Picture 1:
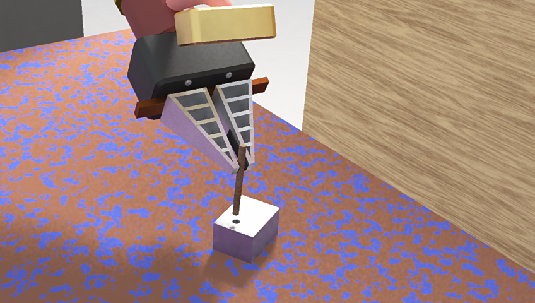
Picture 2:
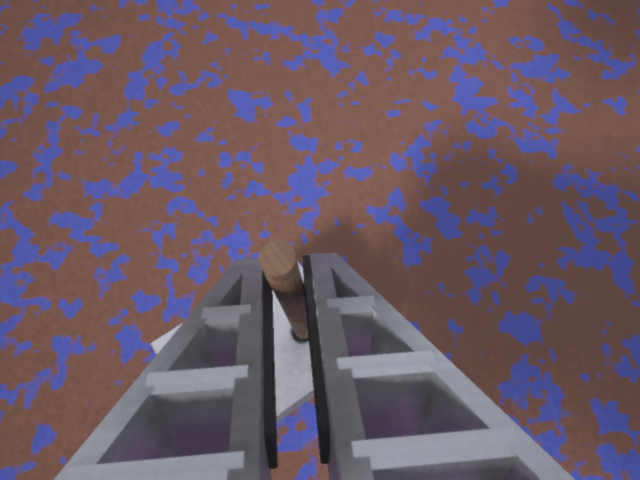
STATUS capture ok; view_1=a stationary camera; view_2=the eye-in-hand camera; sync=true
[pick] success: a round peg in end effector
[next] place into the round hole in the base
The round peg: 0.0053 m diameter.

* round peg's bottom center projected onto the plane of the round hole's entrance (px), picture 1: [235, 221]
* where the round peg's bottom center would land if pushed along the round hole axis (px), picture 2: [303, 333]
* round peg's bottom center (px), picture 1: [235, 213]
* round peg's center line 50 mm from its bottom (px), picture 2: [282, 270]
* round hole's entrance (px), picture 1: [236, 221]
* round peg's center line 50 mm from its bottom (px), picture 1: [242, 153]
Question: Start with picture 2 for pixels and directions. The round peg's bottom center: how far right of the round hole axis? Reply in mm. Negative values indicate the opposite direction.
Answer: 0
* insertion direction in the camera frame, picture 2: [-0.04, 0.39, 0.92]
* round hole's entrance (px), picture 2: [302, 331]
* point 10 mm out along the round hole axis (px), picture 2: [302, 322]
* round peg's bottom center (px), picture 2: [304, 327]
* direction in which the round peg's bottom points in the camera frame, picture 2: [0.04, 0.35, 0.94]
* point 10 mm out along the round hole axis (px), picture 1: [236, 210]
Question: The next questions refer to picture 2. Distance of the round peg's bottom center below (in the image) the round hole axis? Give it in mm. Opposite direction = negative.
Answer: +1
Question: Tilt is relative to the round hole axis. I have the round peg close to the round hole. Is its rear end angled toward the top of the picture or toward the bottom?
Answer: Bottom
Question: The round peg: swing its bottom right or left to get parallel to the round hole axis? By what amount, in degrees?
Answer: left, 4 degrees
